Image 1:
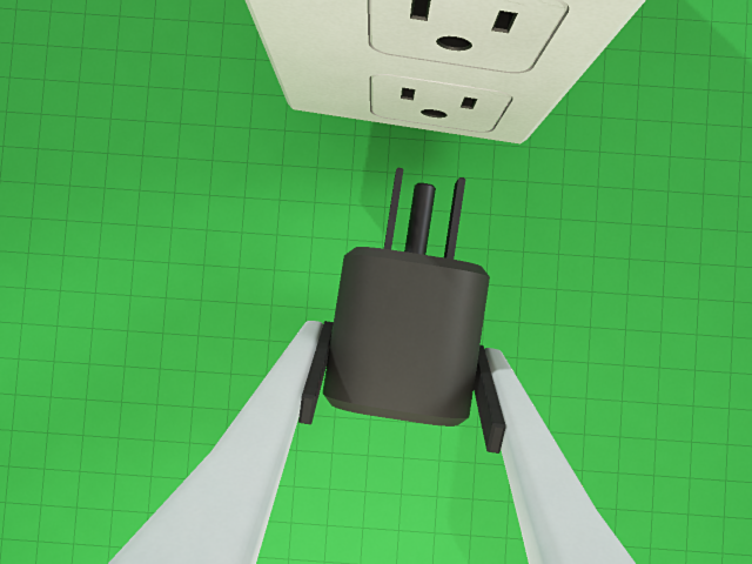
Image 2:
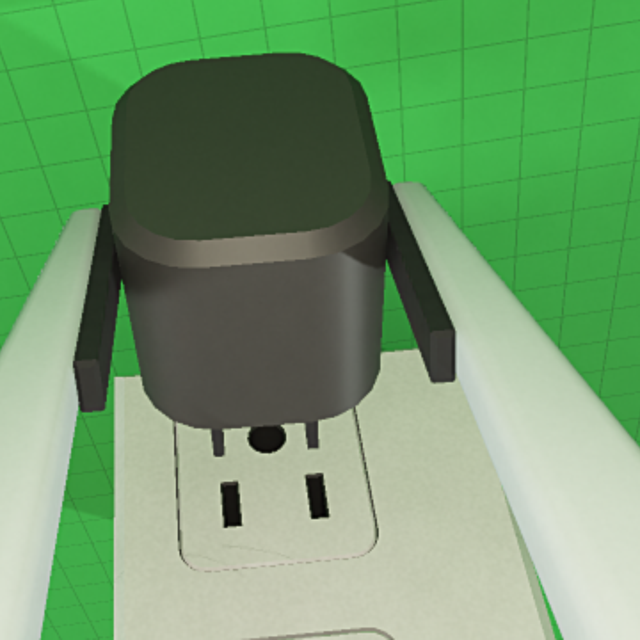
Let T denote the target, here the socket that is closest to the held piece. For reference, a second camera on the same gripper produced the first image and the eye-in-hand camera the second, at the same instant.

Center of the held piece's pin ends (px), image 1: x=427, y=179
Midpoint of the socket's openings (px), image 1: x=436, y=105
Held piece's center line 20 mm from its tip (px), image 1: x=413, y=272
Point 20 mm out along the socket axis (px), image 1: x=422, y=197
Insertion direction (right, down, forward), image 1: [0.15, -0.99, 0.05]
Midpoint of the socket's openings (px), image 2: x=270, y=469
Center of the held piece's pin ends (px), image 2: x=261, y=404
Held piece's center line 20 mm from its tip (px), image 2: x=255, y=311
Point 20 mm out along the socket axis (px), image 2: x=265, y=389
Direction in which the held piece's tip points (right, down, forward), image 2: [0.06, 0.72, 0.69]
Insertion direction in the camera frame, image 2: [0.06, 0.72, 0.69]
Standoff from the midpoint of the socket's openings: 15.9 mm
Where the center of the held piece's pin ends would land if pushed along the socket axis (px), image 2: x=266, y=466
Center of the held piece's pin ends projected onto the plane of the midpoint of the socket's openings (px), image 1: x=438, y=107
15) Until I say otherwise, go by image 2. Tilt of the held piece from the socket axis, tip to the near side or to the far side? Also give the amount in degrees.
0°
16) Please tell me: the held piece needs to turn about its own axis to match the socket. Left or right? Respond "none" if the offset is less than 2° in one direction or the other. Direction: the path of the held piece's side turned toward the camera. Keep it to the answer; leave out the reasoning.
none
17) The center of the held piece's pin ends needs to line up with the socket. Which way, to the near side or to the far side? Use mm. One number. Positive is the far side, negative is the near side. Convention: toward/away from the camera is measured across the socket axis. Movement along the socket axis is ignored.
-0.6
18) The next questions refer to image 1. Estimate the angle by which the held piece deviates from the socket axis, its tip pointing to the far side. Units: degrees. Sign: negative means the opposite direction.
0
